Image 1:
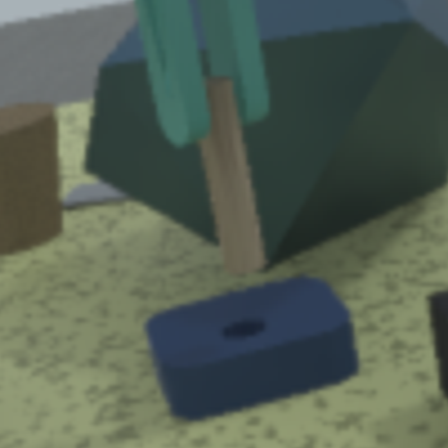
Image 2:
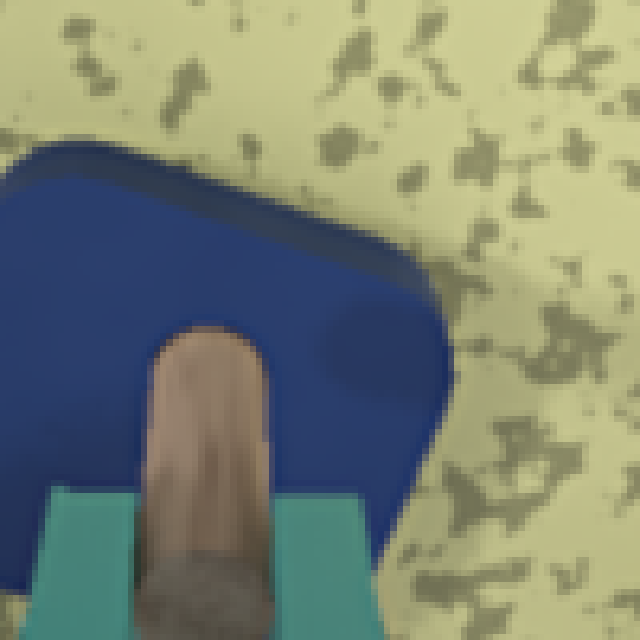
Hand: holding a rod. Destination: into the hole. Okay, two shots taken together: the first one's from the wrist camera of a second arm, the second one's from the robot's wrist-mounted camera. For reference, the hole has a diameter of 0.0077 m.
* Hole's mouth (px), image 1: (244, 329)
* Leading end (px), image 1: (245, 267)
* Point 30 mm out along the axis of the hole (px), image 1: (209, 155)
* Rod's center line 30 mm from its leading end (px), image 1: (210, 85)
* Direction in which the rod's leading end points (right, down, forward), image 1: [0.13, 0.89, 0.45]
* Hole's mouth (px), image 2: (208, 380)
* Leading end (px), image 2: (208, 380)
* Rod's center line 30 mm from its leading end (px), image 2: (203, 606)
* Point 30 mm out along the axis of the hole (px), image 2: (206, 583)
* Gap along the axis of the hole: 11.9 mm
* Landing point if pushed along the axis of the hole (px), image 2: (209, 313)
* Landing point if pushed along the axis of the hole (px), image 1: (259, 335)
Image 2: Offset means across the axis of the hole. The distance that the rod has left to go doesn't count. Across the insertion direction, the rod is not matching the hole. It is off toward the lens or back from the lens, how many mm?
Toward the lens, 4.7 mm.
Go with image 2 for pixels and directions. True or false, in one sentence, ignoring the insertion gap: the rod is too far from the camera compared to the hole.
False, it is not too far from the camera.
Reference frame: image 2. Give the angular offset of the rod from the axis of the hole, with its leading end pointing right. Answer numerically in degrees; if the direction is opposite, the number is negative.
0
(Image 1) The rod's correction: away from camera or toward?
Away from the camera.
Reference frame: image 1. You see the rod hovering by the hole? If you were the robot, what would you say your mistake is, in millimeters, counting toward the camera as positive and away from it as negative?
+4.1 mm
